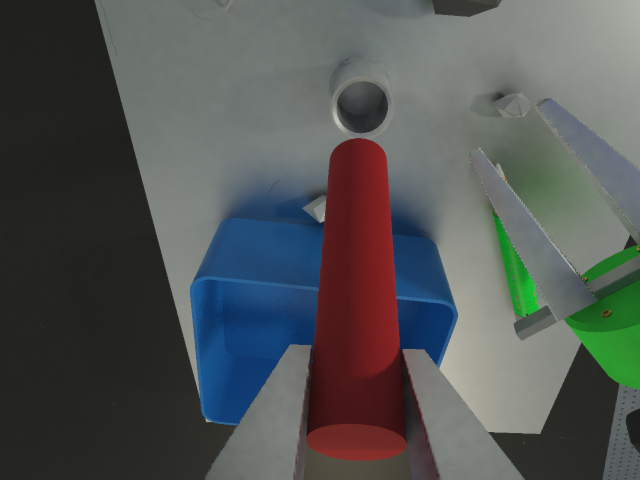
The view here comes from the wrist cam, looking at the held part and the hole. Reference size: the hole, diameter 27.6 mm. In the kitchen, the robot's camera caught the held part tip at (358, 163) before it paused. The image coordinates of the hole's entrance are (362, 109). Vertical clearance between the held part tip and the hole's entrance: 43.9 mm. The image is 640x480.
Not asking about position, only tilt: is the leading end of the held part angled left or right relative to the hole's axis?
right

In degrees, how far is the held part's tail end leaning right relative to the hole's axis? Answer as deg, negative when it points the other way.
-3

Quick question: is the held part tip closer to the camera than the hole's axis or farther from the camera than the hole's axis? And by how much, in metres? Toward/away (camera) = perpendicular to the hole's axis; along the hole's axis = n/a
0.011 m farther

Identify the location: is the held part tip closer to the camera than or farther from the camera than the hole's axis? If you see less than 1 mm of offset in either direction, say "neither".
farther

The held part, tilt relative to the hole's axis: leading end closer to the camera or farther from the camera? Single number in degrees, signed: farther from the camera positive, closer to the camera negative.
-12

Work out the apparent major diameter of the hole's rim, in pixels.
53

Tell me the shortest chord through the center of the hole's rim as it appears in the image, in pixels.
51

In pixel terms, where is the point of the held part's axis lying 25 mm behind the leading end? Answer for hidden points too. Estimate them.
(357, 198)

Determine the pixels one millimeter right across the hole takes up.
1.9

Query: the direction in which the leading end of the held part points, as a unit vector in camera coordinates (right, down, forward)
[0.07, -0.72, 0.69]

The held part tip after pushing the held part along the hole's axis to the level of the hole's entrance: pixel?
(356, 131)

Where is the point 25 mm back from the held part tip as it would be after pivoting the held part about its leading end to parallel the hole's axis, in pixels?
(359, 187)

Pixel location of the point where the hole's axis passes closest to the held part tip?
(365, 138)
